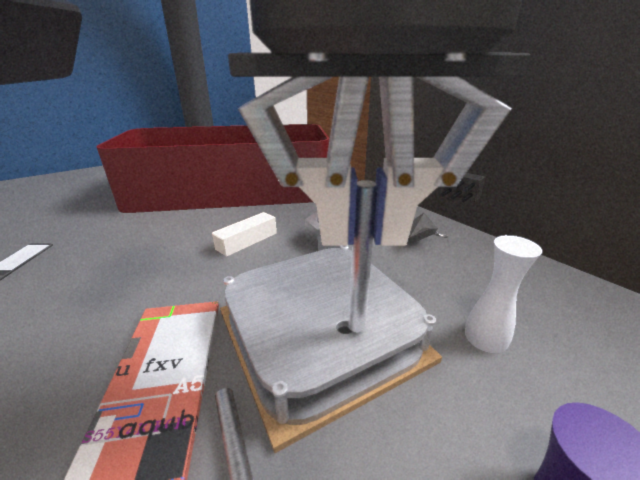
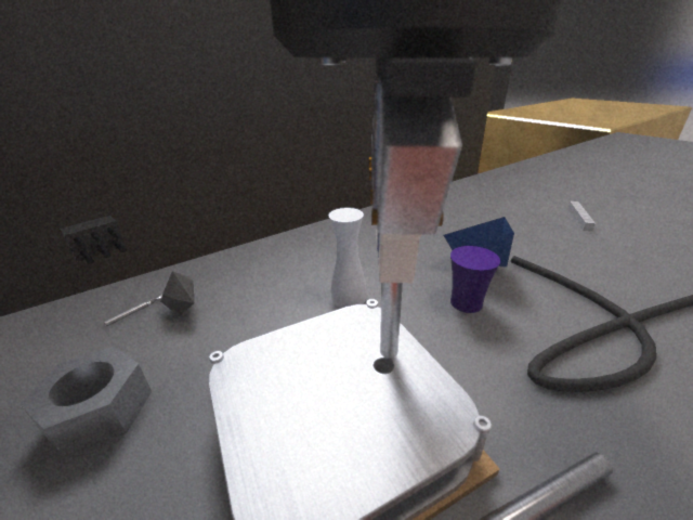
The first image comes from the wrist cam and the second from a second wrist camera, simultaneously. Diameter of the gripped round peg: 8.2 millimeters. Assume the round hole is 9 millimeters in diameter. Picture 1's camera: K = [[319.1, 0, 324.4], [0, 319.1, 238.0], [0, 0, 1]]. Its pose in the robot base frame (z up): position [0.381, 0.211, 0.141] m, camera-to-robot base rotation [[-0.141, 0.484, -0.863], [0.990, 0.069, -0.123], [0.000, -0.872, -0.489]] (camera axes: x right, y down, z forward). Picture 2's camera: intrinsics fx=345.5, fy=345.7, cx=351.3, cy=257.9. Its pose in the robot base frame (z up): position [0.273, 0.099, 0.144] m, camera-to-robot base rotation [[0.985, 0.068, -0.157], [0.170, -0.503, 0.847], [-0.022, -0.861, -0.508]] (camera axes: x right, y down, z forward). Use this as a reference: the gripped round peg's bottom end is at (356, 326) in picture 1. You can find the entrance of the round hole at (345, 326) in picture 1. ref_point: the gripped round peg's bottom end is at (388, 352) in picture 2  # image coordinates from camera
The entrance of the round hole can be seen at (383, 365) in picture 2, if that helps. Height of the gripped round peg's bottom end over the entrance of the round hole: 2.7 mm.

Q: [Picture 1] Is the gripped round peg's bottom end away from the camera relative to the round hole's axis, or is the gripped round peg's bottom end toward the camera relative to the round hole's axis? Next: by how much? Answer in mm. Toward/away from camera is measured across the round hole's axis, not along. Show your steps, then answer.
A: Picture 1: lower end at (356, 326), round hole at (345, 326)
Picture 2: lower end at (388, 352), round hole at (383, 365)
Let g be the gap along the axis, d the offset away from picture 1's camera, and s the offset to the right in picture 1
s ≈ 5.5 mm
In picture 1 it looks 0.4 mm out along the axis: 0.71 g + 0.7 d - 0.02 s = 0.4
In picture 2 it looks 2.1 mm across the axis (right is positive): -1.0 d + 0.04 s = 2.1
Solving: g = 2.6 mm, d = -1.9 mm
So: 1.9 mm toward
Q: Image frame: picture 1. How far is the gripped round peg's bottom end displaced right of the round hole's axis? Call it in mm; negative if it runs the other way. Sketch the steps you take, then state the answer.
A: Lower end at (356, 326), round hole at (345, 326)
Gap along the axis ≈ 2.7 mm
Pushed straight in, it lands at (356, 330)
Its miss has a component of 11.4 px right
Scale that way ≈ 2.07 px/mm
Offset = 11.4 / 2.07 = 5.5 mm
So: +5.5
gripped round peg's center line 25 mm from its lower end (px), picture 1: (359, 284)
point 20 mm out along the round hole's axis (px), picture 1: (346, 294)
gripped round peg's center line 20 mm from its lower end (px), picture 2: (390, 317)
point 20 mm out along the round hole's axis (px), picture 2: (384, 330)
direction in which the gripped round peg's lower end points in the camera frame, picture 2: [0.02, 0.86, 0.51]
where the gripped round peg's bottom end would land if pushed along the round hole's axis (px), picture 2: (388, 356)
